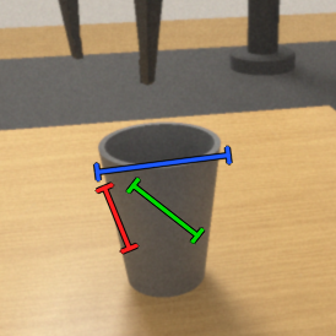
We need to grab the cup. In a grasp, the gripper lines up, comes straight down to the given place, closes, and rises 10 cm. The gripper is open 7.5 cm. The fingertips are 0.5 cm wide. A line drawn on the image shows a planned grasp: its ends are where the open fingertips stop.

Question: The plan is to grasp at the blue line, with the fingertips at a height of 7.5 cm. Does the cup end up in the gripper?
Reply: Yes.
